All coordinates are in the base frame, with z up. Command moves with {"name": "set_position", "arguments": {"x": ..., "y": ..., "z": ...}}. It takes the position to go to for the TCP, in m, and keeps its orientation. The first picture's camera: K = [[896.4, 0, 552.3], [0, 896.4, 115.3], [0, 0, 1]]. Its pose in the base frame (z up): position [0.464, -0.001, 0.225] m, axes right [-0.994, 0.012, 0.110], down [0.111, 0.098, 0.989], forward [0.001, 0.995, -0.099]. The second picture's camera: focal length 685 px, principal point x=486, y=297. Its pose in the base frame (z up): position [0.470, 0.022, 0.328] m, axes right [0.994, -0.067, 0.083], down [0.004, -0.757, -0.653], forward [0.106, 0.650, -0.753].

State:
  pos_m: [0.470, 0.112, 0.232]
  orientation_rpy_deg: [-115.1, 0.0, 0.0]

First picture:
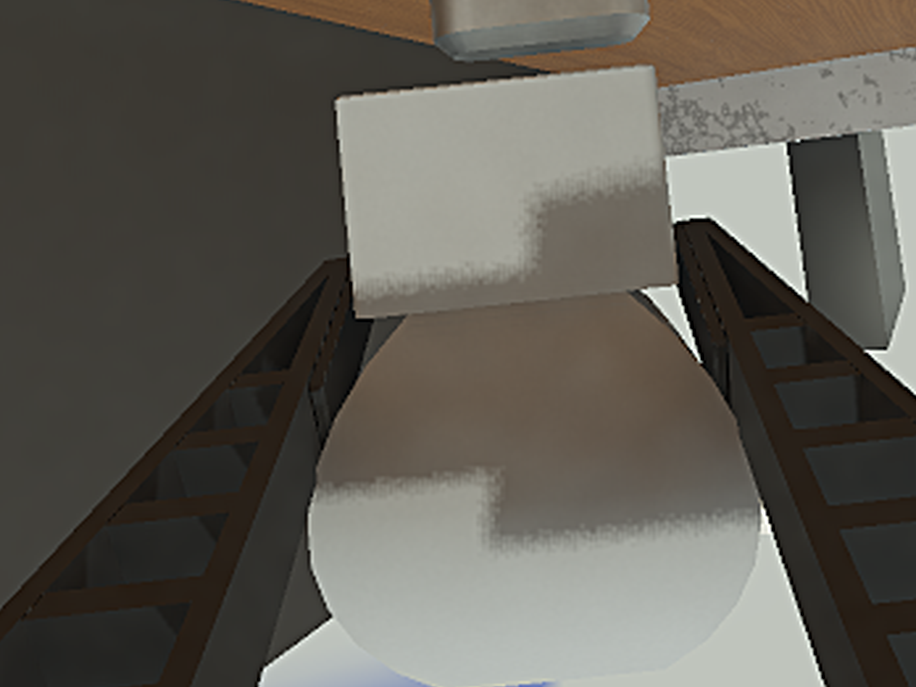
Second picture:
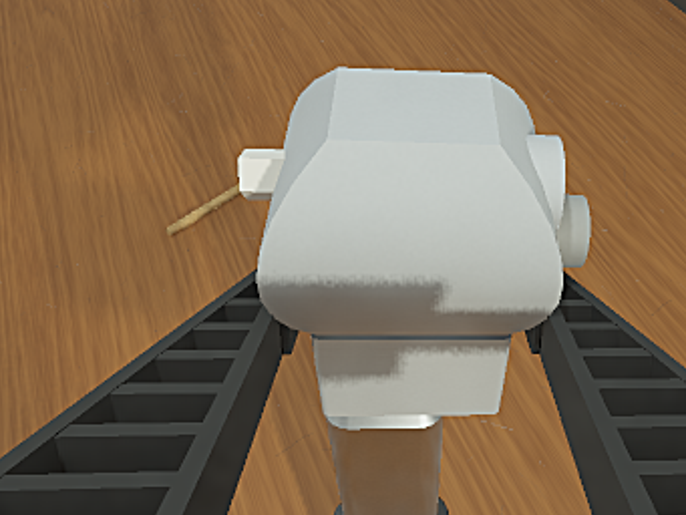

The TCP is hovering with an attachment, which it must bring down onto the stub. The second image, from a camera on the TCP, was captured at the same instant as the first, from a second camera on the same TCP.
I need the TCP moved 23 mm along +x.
{"name": "set_position", "arguments": {"x": 0.493, "y": 0.112, "z": 0.232}}
